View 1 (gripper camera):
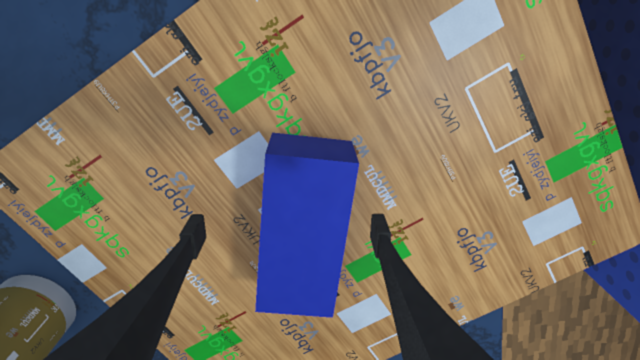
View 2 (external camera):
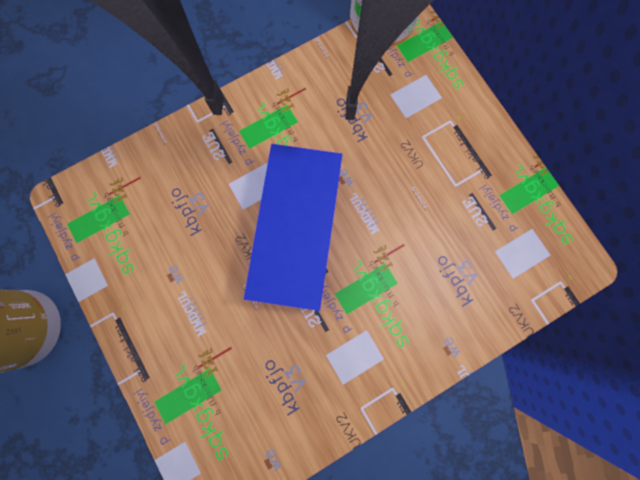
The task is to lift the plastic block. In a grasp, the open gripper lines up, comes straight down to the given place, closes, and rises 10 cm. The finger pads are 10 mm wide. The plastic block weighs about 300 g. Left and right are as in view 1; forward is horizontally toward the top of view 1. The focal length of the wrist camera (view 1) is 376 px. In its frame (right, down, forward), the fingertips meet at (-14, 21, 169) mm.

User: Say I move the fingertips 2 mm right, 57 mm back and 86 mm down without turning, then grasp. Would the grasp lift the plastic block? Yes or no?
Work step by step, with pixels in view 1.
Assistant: Open fingertips: (249, 233) and (352, 233)
Their height above the table: 31 mm
Way in: clear.
The fingers overlap it by 15 mm from their tips.
Width at the pads: 59 mm
Once gripped, the pads press on it about 5° from head-on.
Weight: about 300 g
Center of mass: (303, 227), 2 mm horizontally from the middle of where it's gripped
The pads can hold that.
Answer: Yes

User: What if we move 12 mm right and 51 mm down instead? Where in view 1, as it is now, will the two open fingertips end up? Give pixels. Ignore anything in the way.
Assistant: (249, 180) and (378, 180)

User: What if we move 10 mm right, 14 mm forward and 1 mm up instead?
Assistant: (224, 199) and (395, 198)

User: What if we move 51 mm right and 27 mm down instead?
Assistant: (318, 198) and (460, 197)
